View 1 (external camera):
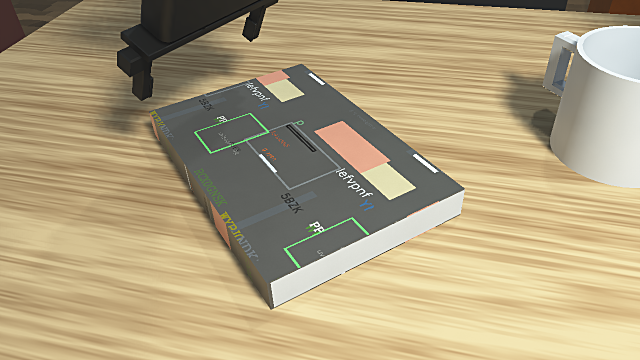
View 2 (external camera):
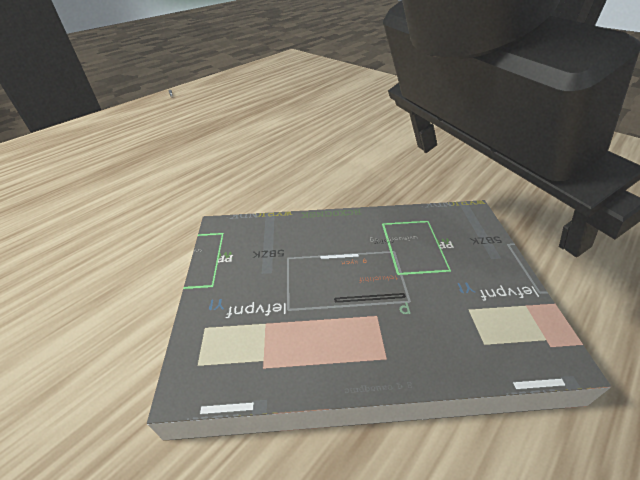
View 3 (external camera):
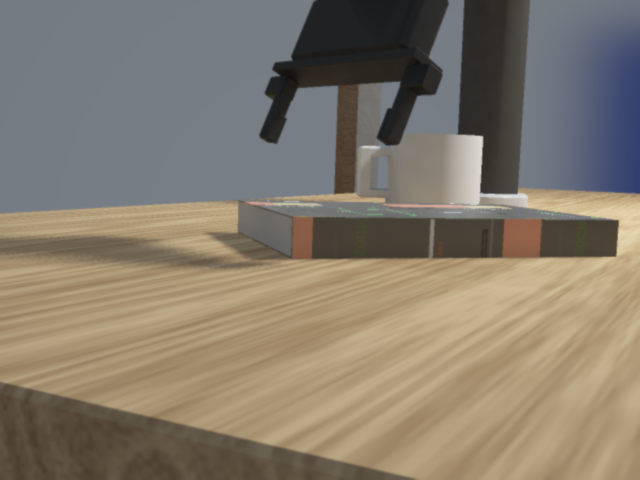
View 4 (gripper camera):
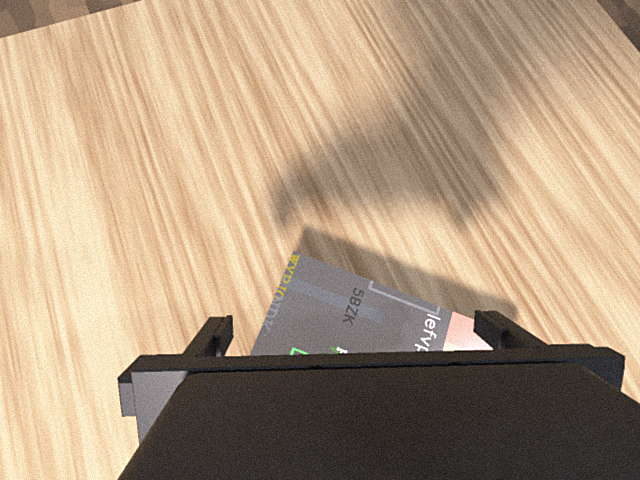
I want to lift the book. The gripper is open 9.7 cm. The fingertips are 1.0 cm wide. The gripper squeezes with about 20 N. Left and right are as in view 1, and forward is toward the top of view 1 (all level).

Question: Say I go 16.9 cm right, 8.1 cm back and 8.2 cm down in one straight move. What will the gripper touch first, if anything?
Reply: The book
